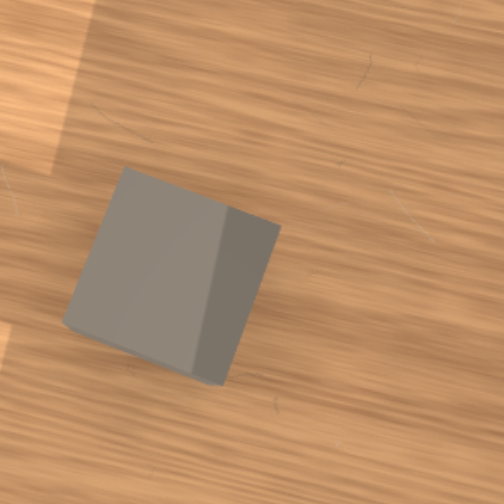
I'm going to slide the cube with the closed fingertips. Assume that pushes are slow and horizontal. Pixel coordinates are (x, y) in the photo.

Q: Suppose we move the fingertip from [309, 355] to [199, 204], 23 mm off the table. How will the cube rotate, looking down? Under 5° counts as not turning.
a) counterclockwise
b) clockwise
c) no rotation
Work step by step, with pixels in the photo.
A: In the photo, it goes mostly up.
The center of mass is at [169, 282].
The push's line passes right of the center of mass.
Pushing up, right of the center of mass, turns it counterclockwise.
Answer: a
